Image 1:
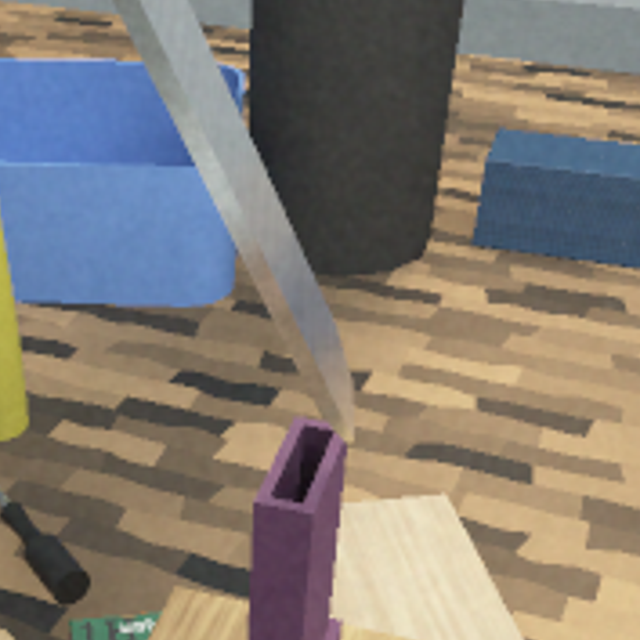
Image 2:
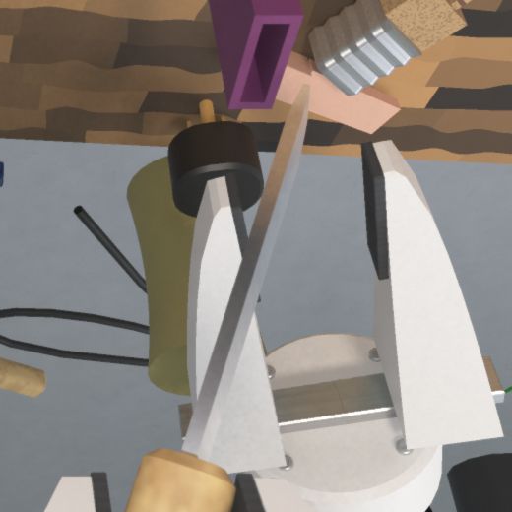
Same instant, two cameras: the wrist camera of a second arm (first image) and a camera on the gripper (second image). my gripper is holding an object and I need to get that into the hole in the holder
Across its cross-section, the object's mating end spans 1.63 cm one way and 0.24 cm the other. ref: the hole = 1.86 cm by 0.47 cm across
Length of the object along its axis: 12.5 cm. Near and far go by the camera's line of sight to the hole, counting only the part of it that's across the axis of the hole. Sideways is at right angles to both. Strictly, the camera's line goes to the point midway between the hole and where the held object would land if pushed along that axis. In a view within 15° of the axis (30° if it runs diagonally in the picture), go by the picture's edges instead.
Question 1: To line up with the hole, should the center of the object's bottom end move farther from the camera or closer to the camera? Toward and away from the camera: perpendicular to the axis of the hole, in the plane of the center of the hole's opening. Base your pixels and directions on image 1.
Farther

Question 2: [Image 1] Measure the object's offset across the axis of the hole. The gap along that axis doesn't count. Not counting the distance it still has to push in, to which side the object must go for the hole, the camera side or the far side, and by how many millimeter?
To the far side, 0.9 mm.

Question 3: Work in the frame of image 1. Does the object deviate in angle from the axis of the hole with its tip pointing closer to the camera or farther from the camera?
Farther

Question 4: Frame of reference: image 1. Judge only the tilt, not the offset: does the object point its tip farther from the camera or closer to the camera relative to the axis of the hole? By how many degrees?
12.6° farther

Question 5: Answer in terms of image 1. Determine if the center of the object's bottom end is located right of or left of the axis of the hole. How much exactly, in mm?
5.6 mm right

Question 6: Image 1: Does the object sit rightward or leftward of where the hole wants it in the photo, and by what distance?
Rightward, 5.6 mm

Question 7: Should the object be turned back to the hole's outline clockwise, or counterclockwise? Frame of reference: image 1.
clockwise

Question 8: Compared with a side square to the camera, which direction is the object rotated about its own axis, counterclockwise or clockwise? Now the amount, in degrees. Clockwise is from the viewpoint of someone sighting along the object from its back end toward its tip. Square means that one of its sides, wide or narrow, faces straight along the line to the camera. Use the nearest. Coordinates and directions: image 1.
15.8° clockwise

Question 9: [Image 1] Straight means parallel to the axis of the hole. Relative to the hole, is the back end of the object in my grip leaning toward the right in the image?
No

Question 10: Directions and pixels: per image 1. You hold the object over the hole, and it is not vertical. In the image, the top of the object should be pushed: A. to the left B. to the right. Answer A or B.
B

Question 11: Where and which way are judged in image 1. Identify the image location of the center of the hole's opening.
(303, 462)

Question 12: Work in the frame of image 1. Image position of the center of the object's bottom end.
(349, 411)

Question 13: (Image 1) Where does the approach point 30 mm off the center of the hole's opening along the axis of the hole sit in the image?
(318, 267)

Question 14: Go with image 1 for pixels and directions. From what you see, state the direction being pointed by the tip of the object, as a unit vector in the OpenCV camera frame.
[0.42, 0.62, 0.66]

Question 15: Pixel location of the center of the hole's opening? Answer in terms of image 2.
(263, 65)

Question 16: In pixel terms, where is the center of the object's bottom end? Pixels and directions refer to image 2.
(305, 103)

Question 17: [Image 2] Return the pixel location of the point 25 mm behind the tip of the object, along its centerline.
(265, 230)

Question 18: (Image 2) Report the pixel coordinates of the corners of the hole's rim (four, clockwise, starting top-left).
(262, 23), (290, 23), (264, 102), (239, 102)

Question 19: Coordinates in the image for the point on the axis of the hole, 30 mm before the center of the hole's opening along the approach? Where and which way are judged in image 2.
(292, 195)

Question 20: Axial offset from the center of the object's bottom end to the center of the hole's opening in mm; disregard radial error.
9.6 mm

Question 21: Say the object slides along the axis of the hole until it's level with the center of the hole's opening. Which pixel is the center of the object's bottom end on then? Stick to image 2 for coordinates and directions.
(295, 64)

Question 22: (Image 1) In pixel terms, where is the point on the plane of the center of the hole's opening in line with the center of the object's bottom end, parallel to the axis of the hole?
(343, 469)
